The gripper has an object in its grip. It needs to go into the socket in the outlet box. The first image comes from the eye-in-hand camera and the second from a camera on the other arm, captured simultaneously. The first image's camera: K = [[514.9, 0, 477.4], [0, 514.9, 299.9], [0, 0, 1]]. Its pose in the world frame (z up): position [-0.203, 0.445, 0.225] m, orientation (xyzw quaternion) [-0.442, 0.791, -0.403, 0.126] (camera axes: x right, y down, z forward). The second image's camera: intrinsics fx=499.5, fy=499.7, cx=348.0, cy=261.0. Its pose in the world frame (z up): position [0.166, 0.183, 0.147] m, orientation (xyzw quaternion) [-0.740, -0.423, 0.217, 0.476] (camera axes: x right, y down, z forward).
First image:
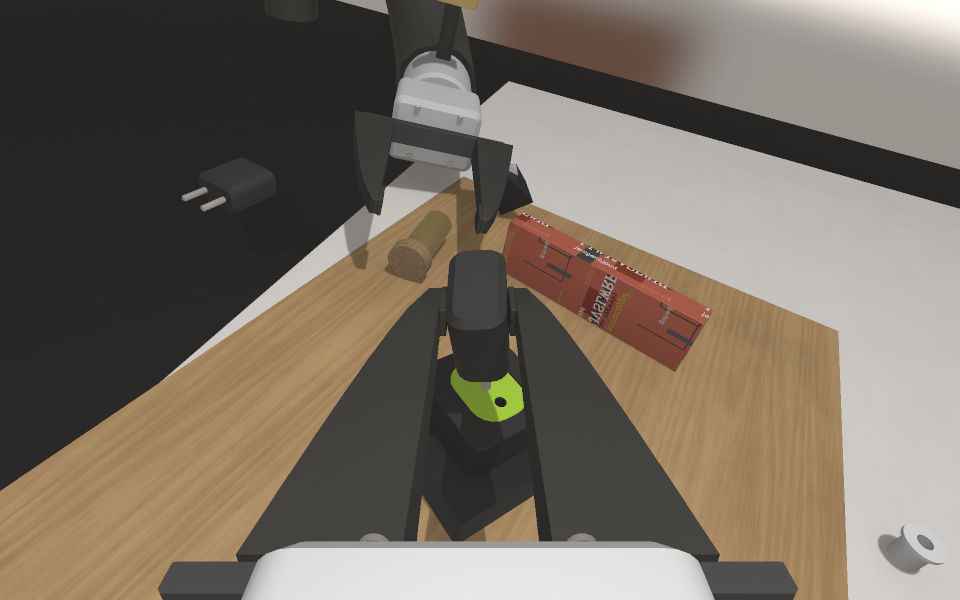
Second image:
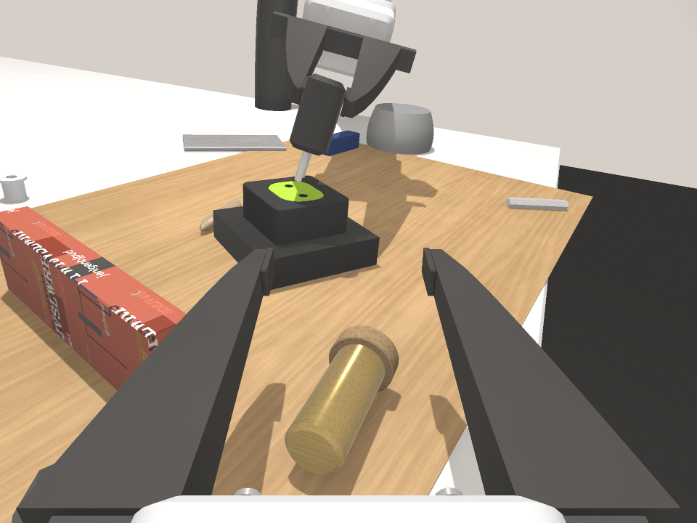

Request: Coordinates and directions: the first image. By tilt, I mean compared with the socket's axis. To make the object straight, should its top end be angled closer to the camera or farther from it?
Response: It should be angled farther from the camera.
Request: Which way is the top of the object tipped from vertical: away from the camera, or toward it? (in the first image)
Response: toward
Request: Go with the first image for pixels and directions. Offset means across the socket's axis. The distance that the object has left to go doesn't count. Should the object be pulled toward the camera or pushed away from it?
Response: pulled
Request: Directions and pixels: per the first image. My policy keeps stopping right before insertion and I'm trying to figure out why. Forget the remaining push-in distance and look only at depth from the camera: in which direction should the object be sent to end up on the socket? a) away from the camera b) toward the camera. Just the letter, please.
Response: b
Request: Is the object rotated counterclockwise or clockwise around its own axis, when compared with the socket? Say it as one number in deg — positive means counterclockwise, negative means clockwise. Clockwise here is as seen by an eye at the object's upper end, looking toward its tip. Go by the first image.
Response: -37
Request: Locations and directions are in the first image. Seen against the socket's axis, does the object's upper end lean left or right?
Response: Left
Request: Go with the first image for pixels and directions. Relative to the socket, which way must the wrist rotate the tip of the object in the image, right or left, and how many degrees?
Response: Left, 11 degrees
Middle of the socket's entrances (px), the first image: (488,387)
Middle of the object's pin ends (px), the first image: (486,368)
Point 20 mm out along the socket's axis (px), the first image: (496,358)
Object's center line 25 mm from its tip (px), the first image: (482,337)
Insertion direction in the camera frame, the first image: [-0.16, 0.75, 0.64]
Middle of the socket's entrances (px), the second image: (295,190)
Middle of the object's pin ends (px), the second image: (299,179)
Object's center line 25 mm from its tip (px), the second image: (311,139)
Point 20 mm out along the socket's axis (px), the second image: (296,159)
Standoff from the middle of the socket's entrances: 8.9 mm
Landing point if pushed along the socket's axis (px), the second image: (298,192)
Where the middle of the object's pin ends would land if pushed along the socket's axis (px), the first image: (483,381)
